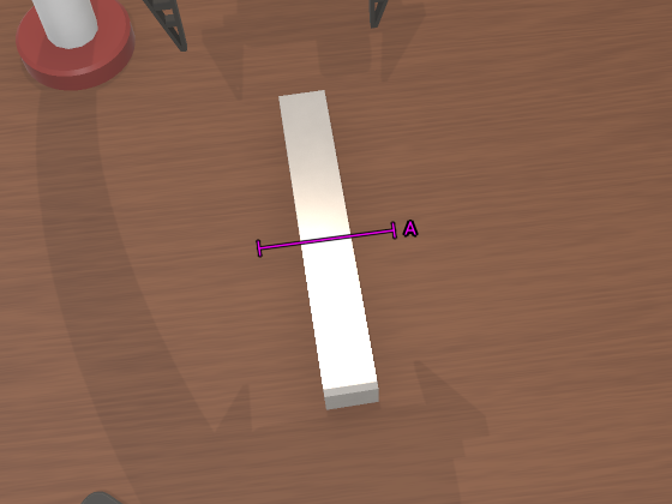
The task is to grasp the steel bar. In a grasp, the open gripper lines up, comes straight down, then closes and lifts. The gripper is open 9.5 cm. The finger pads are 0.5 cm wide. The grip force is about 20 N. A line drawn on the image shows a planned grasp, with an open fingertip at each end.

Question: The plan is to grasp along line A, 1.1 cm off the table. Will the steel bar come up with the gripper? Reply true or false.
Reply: true
